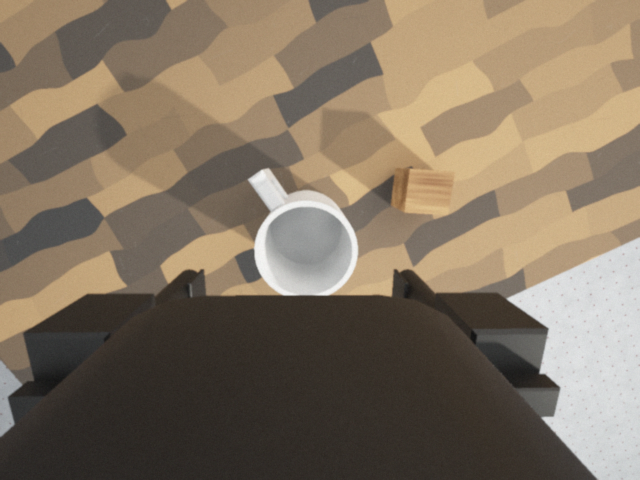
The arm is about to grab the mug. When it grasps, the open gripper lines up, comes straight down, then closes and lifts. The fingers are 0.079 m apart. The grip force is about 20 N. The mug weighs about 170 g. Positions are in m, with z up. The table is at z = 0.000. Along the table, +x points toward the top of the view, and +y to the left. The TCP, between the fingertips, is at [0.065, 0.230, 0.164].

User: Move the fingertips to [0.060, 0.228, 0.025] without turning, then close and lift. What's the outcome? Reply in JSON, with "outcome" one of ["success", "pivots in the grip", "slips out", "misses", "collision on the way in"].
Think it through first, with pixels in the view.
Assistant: Open fingertips: [259, 231] and [351, 231]
Their height above the table: 0.025 m
Way in: clear.
The fingers overlap it by 0.051 m from their tips.
Width at the pads: 0.071 m
Once gripped, the pads press on it head-on.
Weight: about 170 g
Center of mass: [302, 231], 0.002 m horizontally from the middle of where it's gripped
The pads can hold that.
Answer: {"outcome": "success"}

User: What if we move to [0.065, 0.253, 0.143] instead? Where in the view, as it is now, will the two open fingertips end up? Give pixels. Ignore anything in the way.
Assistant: [171, 274] and [334, 274]
